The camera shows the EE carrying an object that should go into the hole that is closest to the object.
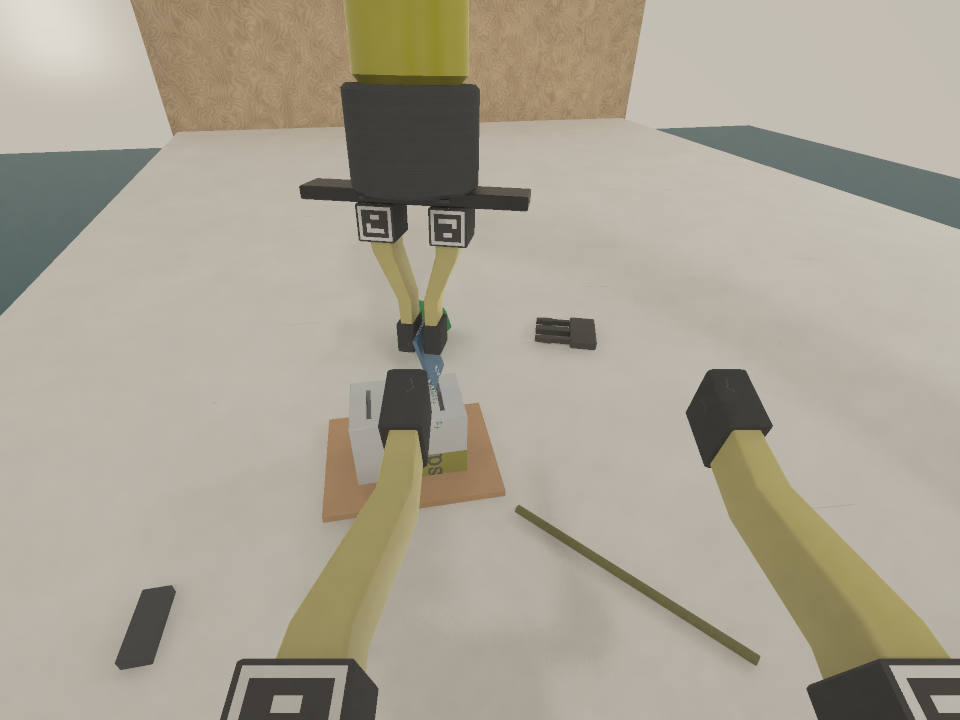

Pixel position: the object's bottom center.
x=438, y=377

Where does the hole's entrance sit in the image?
x=439, y=396

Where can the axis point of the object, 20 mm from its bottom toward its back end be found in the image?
x=427, y=348

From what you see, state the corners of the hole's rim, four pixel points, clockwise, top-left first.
x=434, y=383, x=438, y=382, x=444, y=409, x=440, y=410

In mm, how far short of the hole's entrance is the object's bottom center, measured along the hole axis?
10.0 mm

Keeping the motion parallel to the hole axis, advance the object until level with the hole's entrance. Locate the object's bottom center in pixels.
x=438, y=391

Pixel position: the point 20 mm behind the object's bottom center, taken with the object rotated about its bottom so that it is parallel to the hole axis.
x=437, y=347

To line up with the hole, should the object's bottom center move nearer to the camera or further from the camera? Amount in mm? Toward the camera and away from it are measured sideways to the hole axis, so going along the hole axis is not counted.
3.6 mm nearer

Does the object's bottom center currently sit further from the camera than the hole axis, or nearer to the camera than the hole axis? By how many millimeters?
3.6 mm further

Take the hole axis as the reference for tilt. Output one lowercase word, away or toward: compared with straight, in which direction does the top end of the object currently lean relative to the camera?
away

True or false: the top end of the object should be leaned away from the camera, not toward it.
False

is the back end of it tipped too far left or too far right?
left

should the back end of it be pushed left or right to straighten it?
right

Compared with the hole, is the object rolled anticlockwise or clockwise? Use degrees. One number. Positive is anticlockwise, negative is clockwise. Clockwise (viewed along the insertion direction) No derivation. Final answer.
-19

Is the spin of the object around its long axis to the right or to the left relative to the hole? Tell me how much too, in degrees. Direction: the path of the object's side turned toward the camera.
19° left
